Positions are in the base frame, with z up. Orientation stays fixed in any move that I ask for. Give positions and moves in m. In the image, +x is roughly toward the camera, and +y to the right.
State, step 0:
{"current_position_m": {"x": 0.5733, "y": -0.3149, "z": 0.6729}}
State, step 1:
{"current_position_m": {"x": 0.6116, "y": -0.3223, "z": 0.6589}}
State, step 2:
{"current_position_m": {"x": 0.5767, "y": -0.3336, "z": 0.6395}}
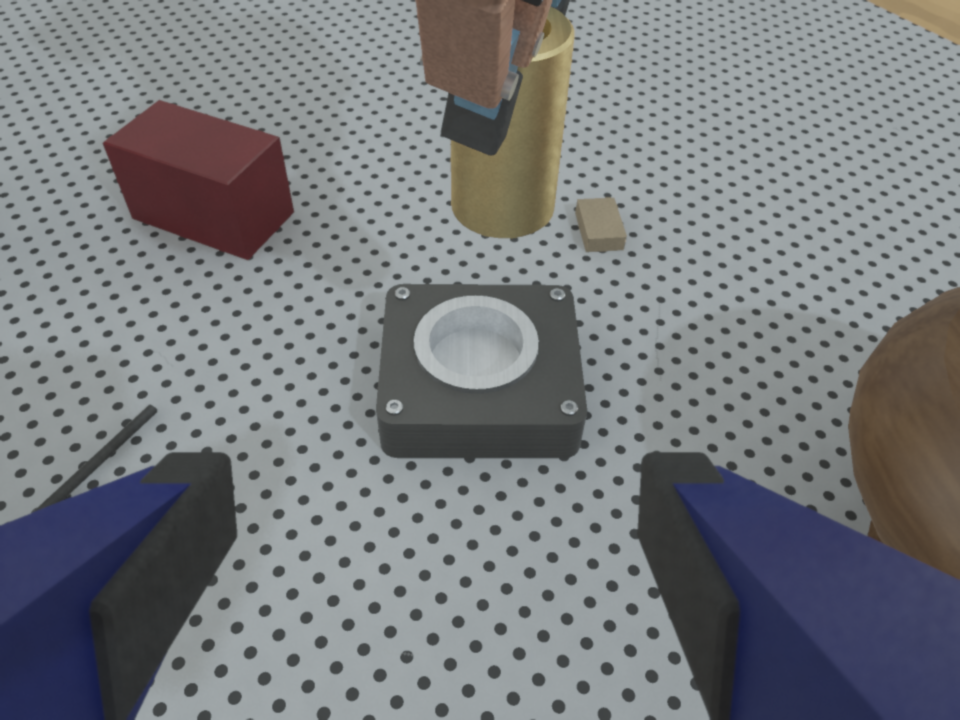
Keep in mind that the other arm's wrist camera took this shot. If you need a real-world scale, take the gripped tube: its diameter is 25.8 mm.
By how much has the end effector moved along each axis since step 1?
{"x": -0.0349, "y": -0.0113, "z": -0.0194}
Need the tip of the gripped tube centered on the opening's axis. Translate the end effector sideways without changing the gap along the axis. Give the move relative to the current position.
{"x": -0.0088, "y": -0.0053, "z": 0.0000}
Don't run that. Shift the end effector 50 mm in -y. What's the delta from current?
{"x": 0.0000, "y": -0.0500, "z": 0.0000}
